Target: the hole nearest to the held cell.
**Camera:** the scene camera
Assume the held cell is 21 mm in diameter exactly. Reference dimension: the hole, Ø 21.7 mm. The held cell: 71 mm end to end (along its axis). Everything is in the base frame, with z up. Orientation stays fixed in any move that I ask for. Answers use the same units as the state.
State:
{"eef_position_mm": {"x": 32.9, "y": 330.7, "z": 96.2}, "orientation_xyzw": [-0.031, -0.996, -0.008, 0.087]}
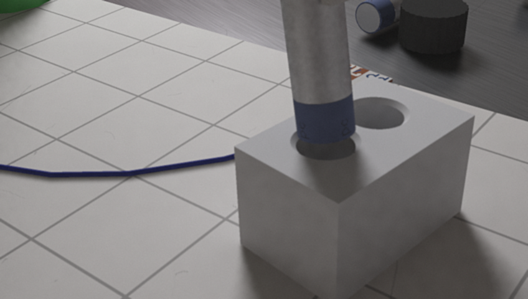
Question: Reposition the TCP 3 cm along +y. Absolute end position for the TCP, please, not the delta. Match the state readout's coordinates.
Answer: {"x": 32.9, "y": 360.7, "z": 96.2}

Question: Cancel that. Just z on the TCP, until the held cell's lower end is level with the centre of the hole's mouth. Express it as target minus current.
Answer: {"x": 0.0, "y": 0.0, "z": -3.5}

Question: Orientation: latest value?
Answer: [-0.031, -0.996, -0.008, 0.087]
